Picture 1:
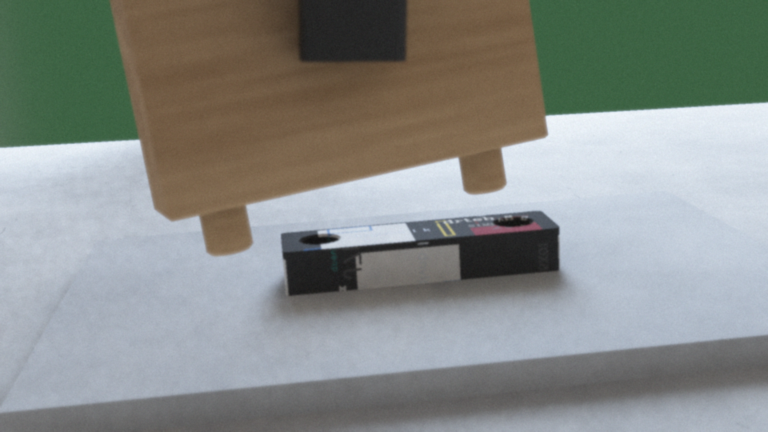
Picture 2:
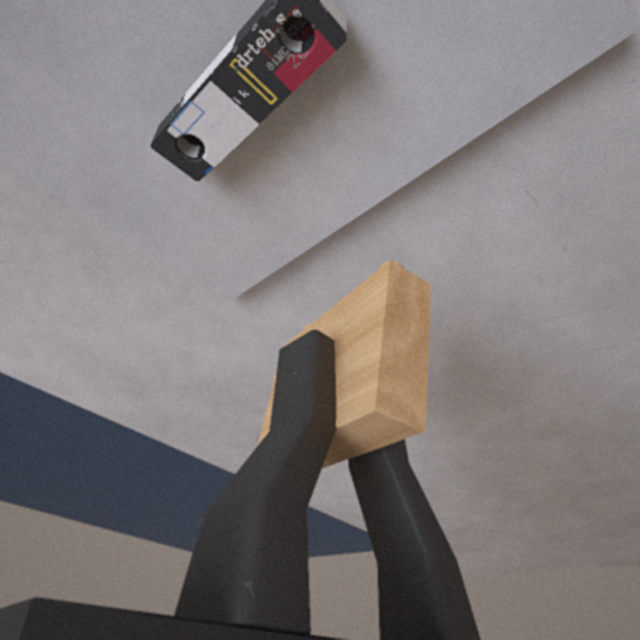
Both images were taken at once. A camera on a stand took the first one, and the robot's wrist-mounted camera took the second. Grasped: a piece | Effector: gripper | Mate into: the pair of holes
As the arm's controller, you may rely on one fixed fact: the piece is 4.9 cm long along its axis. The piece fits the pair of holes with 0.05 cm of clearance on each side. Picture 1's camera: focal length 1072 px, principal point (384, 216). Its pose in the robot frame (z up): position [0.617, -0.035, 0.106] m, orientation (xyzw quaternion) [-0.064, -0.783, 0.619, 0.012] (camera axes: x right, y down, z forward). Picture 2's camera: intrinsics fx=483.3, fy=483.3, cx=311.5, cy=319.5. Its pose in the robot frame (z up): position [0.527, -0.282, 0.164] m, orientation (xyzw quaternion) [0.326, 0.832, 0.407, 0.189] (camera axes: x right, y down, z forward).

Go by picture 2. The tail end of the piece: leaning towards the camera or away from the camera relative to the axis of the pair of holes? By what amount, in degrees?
2° away
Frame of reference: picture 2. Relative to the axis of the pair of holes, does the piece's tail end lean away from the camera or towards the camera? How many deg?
2° away
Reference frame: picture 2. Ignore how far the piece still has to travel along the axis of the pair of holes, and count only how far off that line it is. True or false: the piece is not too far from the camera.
False
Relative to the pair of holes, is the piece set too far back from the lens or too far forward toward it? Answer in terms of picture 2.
Too far back from the lens, 51.9 mm.
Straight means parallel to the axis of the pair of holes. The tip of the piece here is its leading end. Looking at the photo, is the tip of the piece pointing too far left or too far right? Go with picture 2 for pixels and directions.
It's pointing too far right.
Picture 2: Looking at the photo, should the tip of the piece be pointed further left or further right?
It should be pointed further left.
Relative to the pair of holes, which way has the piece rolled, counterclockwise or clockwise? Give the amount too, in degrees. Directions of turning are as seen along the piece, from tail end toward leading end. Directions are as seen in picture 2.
14° counterclockwise
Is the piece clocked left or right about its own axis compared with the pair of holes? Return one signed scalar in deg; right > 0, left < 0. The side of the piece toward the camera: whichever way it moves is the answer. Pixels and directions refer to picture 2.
-14
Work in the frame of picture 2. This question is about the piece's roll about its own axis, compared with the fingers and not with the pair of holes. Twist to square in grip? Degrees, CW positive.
+14°
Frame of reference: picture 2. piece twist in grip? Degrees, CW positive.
-14°
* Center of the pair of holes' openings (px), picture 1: (417, 230)
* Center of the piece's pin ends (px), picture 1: (363, 219)
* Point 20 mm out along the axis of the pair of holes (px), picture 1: (412, 137)
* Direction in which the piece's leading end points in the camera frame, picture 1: [0.17, 0.97, 0.18]
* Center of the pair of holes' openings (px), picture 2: (238, 98)
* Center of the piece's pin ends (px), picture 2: (349, 301)
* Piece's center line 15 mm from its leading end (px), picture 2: (343, 340)
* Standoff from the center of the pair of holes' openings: 18.2 mm
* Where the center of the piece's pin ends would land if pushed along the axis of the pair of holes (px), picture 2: (349, 258)
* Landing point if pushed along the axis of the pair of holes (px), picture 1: (371, 333)
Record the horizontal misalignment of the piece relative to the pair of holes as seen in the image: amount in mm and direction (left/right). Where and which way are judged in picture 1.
9.4 mm left
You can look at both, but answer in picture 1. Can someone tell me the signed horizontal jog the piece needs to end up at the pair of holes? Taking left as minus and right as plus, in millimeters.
+9.4 mm
